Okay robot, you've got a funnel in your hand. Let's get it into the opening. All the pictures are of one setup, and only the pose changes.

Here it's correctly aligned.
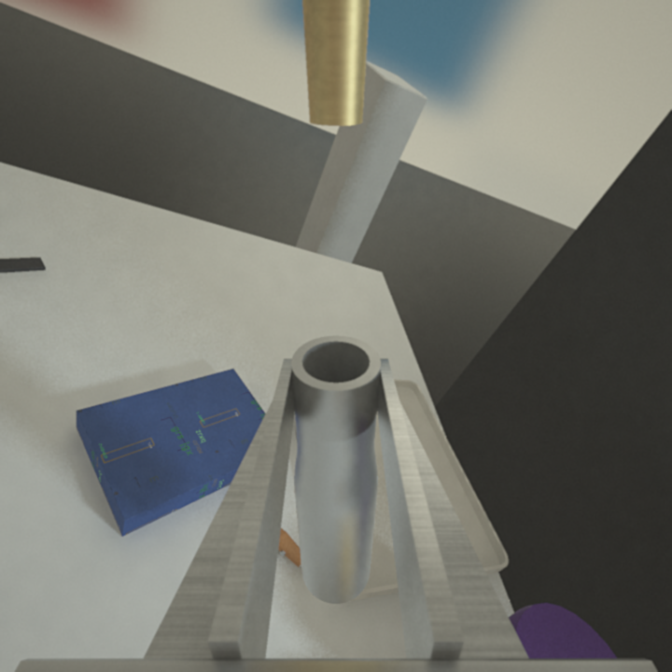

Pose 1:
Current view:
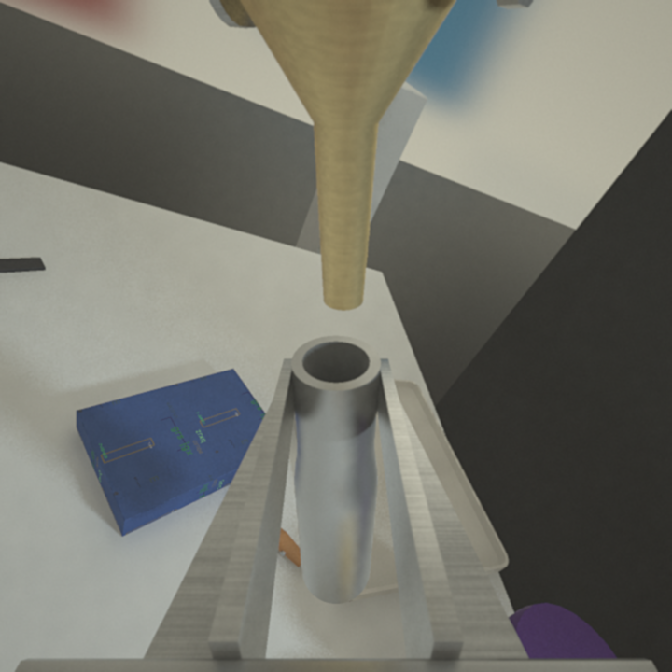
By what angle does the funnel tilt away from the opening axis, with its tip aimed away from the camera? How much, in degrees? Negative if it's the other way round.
3
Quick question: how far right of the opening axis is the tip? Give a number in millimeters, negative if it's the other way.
2
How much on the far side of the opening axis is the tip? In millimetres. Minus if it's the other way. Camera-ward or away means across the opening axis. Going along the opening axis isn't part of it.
4
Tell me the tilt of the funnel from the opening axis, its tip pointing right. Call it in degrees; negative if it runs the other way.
0
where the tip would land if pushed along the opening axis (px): x=342, y=354

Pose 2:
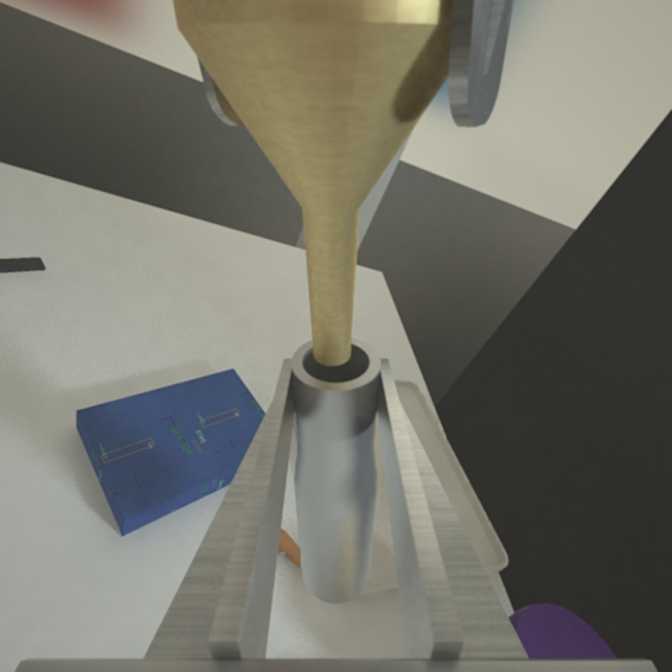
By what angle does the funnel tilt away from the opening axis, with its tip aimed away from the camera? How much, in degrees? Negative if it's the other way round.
0
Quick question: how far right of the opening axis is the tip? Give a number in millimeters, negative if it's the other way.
-1
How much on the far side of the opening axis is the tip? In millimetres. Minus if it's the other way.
2
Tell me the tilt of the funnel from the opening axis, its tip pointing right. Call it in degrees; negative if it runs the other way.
0
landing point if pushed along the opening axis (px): x=331, y=356

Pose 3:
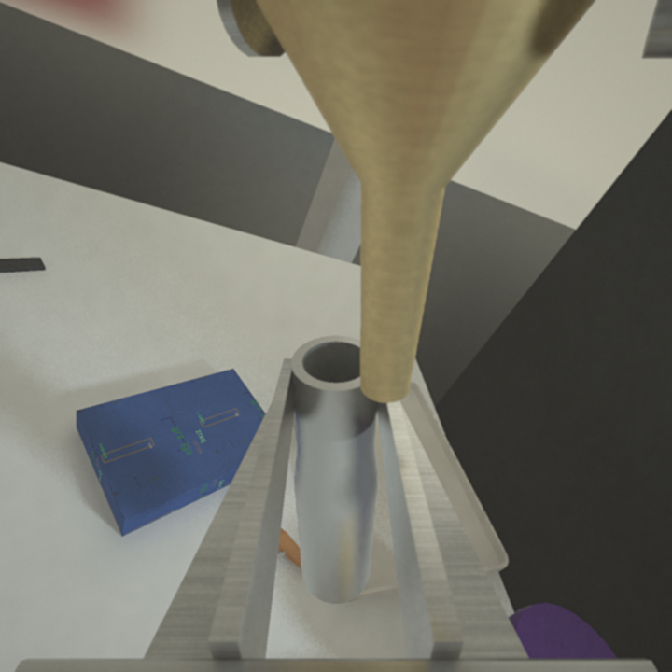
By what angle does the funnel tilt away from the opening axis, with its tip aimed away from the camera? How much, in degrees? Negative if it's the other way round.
0
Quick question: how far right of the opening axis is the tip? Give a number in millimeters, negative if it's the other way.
14
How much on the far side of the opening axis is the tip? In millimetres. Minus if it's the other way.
-27
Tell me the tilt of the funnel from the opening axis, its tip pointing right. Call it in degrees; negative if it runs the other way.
0
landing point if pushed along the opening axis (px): x=381, y=426

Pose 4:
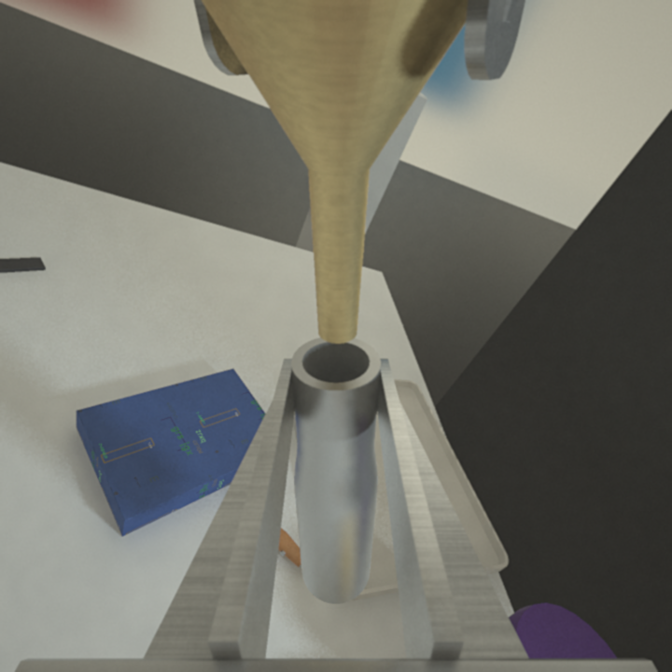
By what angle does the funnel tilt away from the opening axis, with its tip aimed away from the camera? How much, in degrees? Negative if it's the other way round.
0
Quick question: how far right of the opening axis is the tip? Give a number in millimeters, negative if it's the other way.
1
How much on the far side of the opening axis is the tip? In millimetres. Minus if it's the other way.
1
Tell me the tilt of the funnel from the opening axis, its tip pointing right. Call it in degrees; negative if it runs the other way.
0
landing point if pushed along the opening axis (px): x=337, y=359

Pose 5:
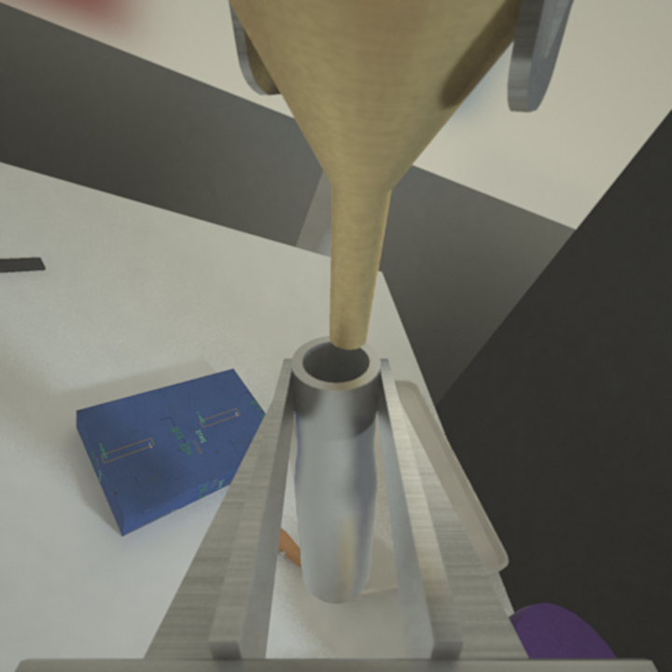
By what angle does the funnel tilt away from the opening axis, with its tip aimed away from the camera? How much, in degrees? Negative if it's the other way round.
3
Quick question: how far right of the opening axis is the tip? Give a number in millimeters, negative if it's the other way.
4
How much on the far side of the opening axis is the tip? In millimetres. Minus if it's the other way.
4
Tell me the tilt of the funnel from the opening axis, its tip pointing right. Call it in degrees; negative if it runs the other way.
-3
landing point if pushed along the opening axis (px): x=347, y=352

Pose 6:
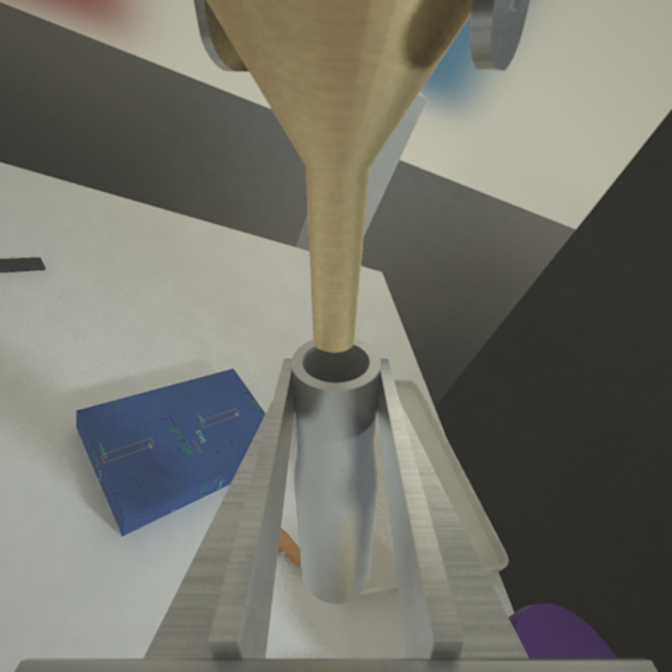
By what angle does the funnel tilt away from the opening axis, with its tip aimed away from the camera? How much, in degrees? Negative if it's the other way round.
-4
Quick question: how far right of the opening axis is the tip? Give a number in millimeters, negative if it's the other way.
-1
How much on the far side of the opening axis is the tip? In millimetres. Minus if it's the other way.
-6
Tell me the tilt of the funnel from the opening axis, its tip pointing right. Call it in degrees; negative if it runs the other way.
-1
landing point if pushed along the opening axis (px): x=333, y=372

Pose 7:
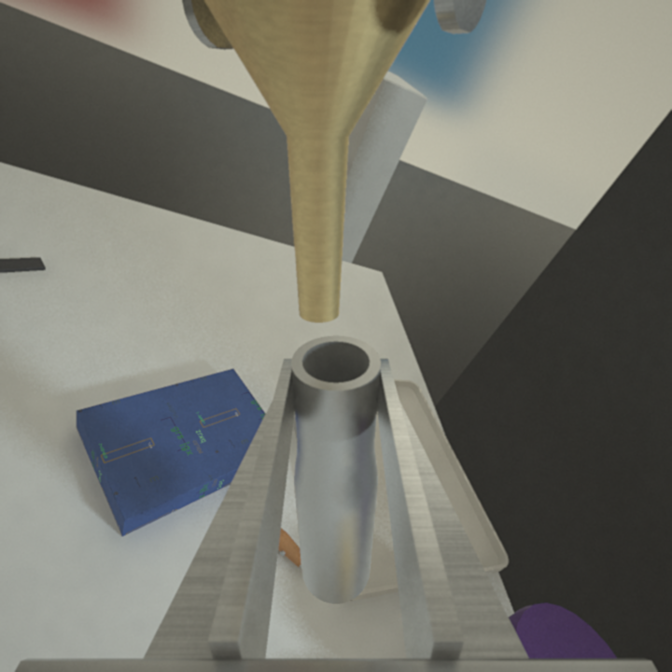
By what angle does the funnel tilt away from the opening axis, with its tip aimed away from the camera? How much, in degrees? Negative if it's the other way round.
-4
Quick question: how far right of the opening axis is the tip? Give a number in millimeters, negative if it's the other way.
-5
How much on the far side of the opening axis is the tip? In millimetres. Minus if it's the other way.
1
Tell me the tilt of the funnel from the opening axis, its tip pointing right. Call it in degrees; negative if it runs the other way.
-1
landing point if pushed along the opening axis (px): x=320, y=358
